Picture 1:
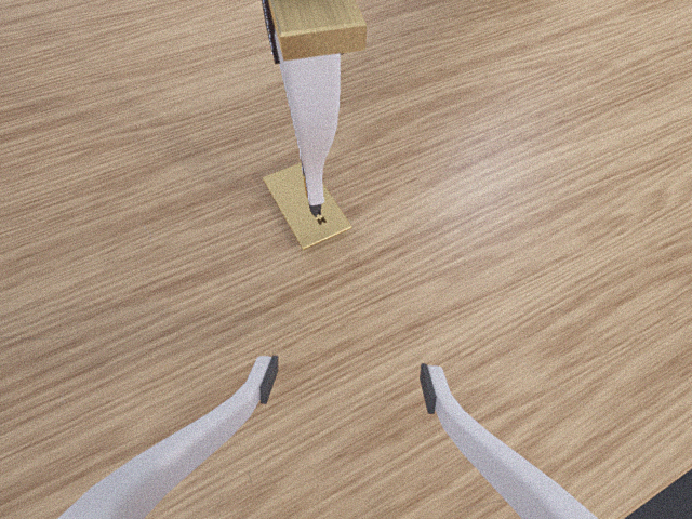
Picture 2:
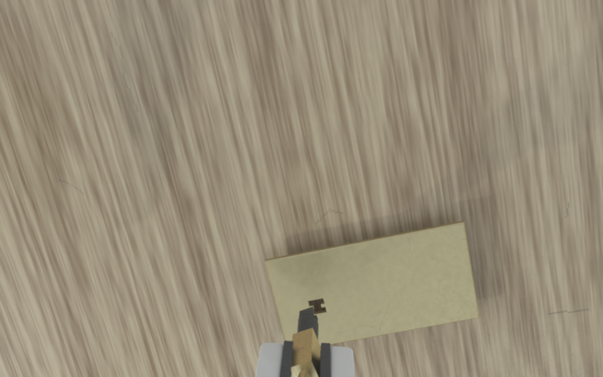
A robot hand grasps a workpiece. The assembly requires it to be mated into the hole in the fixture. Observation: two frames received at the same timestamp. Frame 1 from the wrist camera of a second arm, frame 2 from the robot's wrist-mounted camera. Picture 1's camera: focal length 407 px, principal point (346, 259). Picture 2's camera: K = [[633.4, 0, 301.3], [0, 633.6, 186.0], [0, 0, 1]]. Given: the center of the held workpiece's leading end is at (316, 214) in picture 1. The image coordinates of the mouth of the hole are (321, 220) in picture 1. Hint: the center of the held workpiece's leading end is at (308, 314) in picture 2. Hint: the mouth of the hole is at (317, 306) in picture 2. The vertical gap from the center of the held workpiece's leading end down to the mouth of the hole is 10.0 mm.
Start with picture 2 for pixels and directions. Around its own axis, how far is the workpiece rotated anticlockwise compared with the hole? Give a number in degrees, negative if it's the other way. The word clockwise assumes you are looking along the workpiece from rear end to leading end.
+8.4
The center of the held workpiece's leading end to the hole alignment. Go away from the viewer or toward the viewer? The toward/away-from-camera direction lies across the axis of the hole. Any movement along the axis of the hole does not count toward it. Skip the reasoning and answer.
Away
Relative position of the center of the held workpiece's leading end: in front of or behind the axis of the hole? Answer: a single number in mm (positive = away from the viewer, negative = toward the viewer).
-3
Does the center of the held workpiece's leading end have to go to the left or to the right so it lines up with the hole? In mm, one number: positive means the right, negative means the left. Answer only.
+2
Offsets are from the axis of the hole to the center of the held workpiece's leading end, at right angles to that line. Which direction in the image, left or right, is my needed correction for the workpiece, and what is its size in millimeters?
Right, 2 mm
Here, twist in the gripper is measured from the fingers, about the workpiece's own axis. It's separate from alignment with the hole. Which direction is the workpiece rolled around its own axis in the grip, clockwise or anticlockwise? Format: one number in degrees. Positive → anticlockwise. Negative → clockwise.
+23.6
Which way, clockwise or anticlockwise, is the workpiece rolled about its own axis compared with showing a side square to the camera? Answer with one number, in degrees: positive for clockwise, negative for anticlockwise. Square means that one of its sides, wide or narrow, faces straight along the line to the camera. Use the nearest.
-23.5
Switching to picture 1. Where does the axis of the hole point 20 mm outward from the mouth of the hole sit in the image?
(319, 198)
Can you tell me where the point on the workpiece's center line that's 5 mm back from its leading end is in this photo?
(315, 208)
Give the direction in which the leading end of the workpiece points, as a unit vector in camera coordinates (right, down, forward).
[0.00, 0.51, 0.86]
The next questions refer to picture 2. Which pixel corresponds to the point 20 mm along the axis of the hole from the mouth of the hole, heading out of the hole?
(316, 342)
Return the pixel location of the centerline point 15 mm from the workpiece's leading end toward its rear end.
(307, 342)
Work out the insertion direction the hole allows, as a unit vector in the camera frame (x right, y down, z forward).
[0.04, -0.29, 0.96]
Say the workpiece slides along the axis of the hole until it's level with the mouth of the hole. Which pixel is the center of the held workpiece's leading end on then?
(309, 298)
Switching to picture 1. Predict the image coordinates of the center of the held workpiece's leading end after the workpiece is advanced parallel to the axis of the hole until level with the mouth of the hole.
(317, 224)
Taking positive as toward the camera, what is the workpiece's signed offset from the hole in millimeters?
+3 mm
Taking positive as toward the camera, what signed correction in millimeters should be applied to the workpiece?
-3 mm
